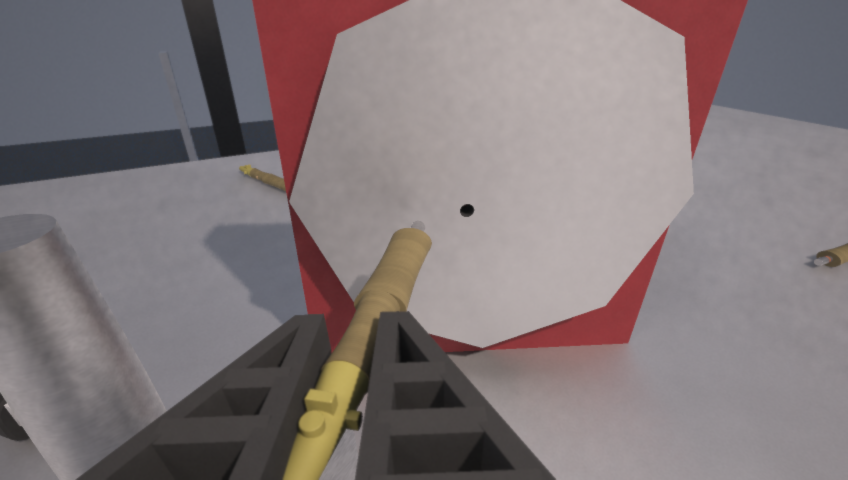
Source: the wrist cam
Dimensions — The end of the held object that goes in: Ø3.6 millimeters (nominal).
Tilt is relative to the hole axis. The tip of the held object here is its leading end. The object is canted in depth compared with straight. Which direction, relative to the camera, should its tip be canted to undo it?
Toward the camera
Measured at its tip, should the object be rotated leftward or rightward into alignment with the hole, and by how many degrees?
Leftward, 14°
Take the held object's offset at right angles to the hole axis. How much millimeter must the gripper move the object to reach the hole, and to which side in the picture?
14 mm to the right
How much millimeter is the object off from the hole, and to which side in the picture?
14 mm to the left
